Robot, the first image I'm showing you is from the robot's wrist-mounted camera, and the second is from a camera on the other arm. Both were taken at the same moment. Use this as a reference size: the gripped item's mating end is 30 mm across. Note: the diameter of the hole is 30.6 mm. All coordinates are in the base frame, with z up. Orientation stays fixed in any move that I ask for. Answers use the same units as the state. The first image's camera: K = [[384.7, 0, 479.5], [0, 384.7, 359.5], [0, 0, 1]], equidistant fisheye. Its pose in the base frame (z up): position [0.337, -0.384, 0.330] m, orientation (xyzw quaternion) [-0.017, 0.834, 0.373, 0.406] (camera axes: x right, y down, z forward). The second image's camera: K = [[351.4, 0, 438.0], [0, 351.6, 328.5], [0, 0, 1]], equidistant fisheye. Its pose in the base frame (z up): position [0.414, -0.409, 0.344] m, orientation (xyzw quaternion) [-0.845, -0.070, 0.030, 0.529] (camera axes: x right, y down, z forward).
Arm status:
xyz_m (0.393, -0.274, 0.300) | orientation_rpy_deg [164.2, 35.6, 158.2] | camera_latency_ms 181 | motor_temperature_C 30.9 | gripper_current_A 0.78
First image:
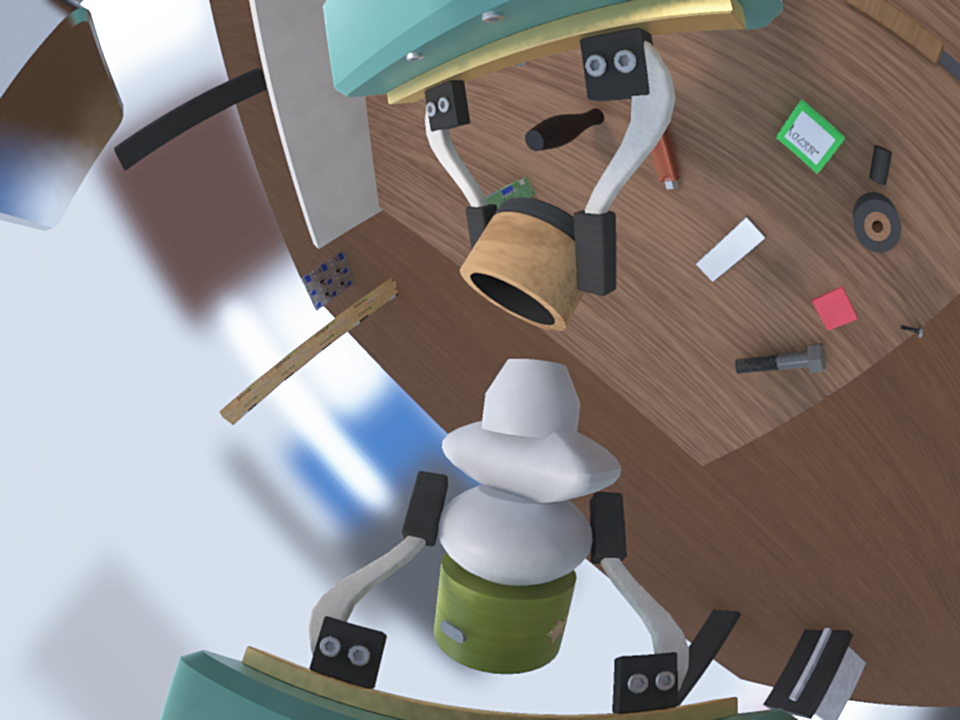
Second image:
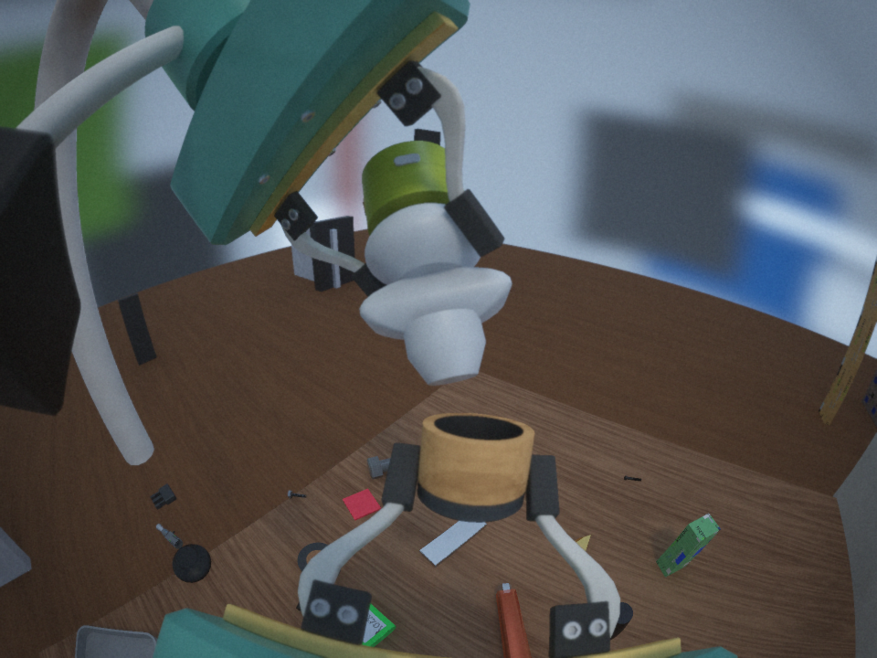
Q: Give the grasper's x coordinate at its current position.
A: 0.393
